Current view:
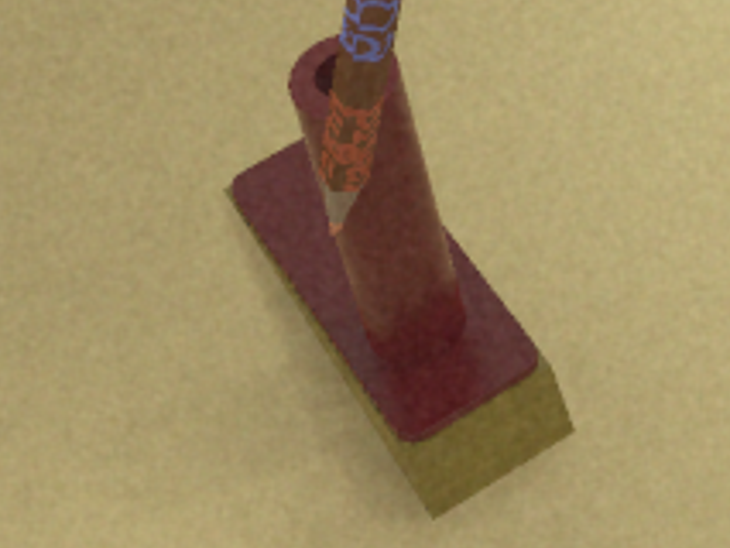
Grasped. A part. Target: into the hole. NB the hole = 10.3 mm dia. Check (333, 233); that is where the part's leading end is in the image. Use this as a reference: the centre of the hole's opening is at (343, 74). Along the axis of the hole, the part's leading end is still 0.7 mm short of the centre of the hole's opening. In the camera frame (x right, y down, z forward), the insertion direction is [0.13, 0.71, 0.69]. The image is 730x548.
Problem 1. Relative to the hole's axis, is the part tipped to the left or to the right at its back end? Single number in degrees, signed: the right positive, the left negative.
+16
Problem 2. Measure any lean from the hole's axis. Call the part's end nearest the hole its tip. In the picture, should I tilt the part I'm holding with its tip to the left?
No
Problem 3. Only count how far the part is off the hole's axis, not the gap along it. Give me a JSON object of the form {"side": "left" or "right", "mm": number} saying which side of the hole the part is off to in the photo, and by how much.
{"side": "left", "mm": 9.2}
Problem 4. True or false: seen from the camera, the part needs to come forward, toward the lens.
False
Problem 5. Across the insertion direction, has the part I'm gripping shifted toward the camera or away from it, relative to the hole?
It has shifted toward the camera.
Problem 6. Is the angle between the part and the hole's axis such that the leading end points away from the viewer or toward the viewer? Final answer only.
away
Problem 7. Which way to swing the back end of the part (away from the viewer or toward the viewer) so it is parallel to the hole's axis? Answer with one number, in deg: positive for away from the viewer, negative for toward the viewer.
+5
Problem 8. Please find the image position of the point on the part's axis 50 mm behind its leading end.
(367, 35)
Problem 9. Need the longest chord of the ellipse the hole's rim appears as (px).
60 px
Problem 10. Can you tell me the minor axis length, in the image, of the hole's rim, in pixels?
45 px
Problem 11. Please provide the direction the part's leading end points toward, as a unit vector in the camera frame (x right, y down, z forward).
[-0.16, 0.71, 0.69]
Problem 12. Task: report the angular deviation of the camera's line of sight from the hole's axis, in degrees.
41°
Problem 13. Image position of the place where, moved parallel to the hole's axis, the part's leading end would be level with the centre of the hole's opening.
(334, 236)
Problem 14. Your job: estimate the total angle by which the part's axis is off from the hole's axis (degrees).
17°
